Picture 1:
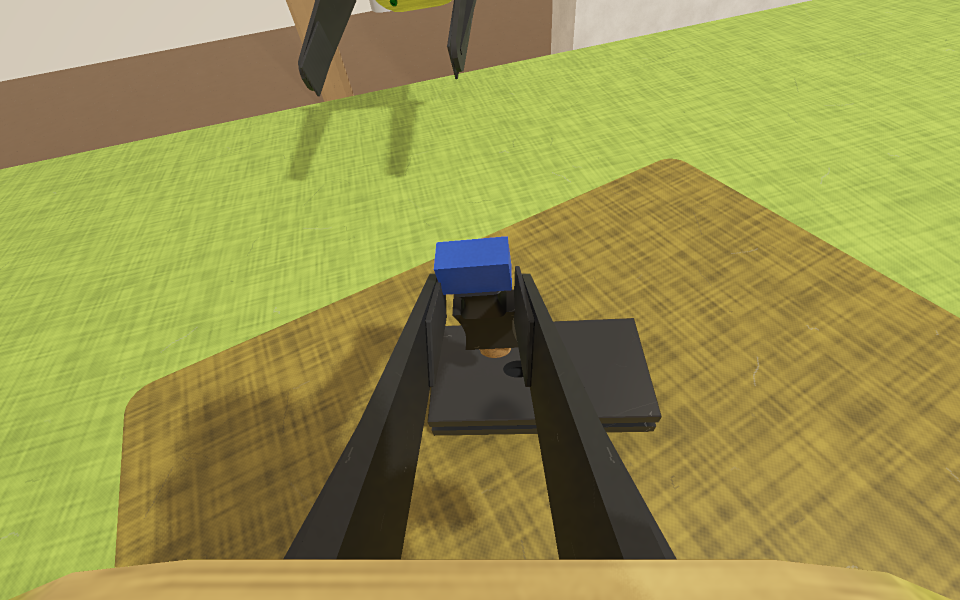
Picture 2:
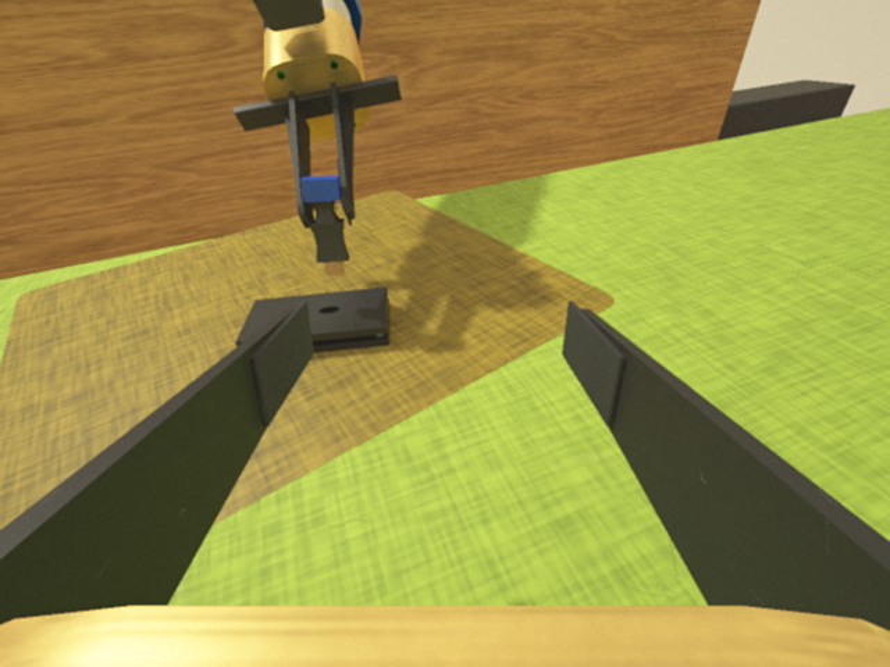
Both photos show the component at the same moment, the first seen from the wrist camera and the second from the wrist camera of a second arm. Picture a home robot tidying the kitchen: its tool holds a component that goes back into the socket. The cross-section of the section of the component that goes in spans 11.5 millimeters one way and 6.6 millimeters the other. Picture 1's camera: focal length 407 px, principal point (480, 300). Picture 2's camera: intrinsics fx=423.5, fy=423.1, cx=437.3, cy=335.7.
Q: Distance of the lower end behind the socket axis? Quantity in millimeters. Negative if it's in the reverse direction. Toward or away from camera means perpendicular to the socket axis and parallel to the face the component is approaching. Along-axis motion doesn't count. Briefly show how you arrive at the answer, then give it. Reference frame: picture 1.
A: Picture 1: lower end at (495, 350), socket at (518, 368)
Picture 2: lower end at (335, 273), socket at (329, 309)
Let g be the gap along the axis, d the offset away from picture 1's camera, and s the offset to the right in picture 1
s ≈ -8.4 mm
In picture 1 it looks 7.1 mm out along the axis: 0.5 g + 0.86 d + 0.04 s = 7.1
In picture 2 it looks 20.5 mm out along the axis: 0.85 g - 0.51 d + 0.11 s = 20.5
Solving: g = 22.5 mm, d = -4.5 mm
Answer: -4.5

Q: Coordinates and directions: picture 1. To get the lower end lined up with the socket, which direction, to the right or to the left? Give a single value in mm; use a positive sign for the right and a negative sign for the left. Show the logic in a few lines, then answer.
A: Lower end at (495, 350), socket at (518, 368)
Gap along the axis ≈ 22.5 mm
Pushed straight in, it lands at (499, 379)
Its miss has a component of 20.3 px to the left
Scale that way ≈ 2.41 px/mm
Offset = 20.3 / 2.41 = 8.4 mm
Answer: 8.4

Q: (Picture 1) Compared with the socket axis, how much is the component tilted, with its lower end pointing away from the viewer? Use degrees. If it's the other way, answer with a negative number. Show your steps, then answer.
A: If it were straight, the component would be seen about 33° from end-on
It's seen about 27° from end-on
Its back end leans 33 - 27 = 6° toward the viewer, so its lower end points away from the viewer
Answer: 6

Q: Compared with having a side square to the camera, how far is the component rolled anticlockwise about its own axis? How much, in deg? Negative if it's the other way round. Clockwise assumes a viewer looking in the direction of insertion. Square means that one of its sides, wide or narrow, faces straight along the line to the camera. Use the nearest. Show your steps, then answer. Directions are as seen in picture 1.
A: Across its lower end, its midline runs from (481, 350) to (510, 349)
Square to the camera, that would run from (481, 353) to (509, 346)
So it's rolled about 12° clockwise
Answer: -12
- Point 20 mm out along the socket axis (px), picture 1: (517, 342)
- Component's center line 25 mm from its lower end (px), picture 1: (486, 315)
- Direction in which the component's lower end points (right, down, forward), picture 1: [0.14, 0.55, 0.82]
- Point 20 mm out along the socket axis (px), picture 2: (322, 282)
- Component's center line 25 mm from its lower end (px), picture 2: (329, 233)
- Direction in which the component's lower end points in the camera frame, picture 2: [0.03, 0.86, 0.52]
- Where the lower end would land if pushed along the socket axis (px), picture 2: (342, 304)

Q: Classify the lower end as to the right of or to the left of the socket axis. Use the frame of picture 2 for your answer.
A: Right

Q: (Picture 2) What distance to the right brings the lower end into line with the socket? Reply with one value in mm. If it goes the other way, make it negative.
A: -9.1
